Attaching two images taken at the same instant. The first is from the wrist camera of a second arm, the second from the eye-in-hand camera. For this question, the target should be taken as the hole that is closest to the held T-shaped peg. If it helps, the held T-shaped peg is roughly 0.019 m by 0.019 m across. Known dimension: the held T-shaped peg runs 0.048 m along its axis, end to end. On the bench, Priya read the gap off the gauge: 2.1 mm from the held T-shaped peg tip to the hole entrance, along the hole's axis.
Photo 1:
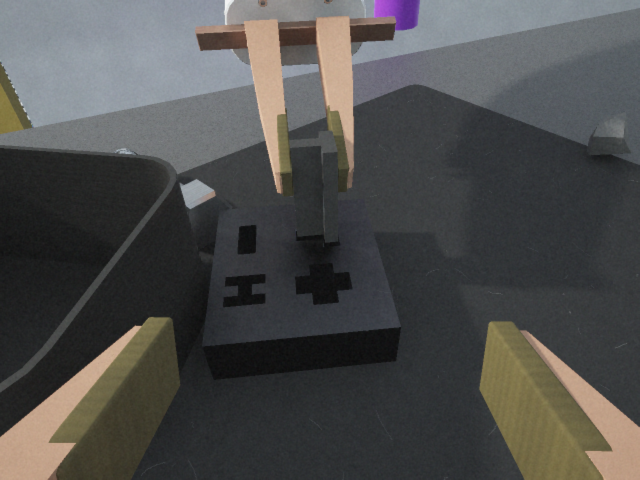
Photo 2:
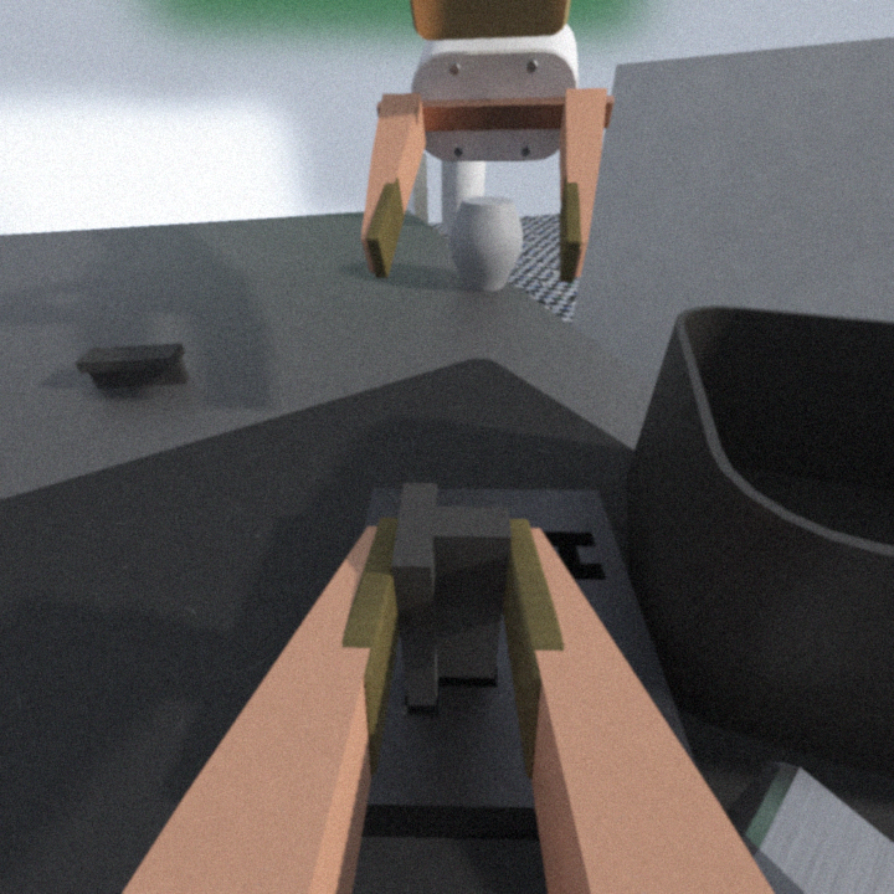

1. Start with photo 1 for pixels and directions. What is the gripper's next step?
It's lined up and straight, so guide it straight in.
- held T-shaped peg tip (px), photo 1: [316, 230]
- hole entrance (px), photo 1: [316, 233]
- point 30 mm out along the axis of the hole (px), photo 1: [314, 182]
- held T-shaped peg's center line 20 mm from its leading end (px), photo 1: [314, 196]
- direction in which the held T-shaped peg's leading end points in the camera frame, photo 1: [0.02, 0.75, 0.66]
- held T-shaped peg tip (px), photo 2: [452, 662]
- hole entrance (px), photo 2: [452, 667]
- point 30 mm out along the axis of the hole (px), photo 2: [453, 591]
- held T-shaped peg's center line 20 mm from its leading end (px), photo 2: [452, 613]
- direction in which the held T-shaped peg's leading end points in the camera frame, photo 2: [0.00, 0.80, 0.60]
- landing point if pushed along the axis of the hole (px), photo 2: [452, 666]
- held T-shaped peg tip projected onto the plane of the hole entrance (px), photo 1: [316, 233]
